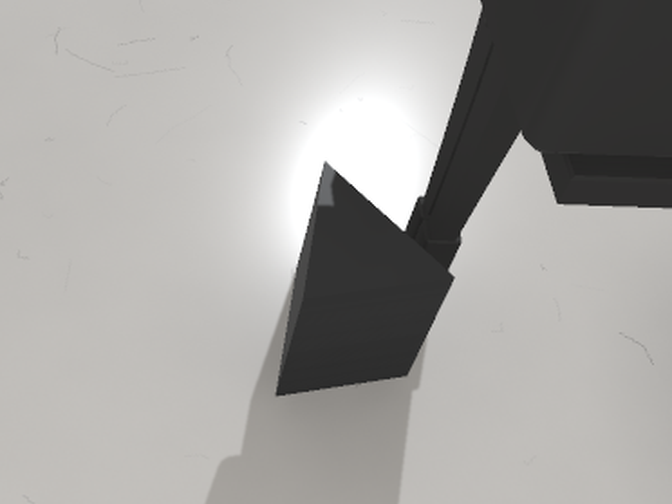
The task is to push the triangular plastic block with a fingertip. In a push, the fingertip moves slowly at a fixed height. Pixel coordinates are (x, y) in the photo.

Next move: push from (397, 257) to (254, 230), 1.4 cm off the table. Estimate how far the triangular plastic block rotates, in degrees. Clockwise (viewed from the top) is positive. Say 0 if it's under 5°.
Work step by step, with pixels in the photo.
In the photo, it goes mostly left.
The center of mass is at (341, 296). Projected to the push's height, it's at (337, 310).
The push's line passes above the center of mass.
Pushing left, above the center of mass, turns it counterclockwise.
Answer: -32
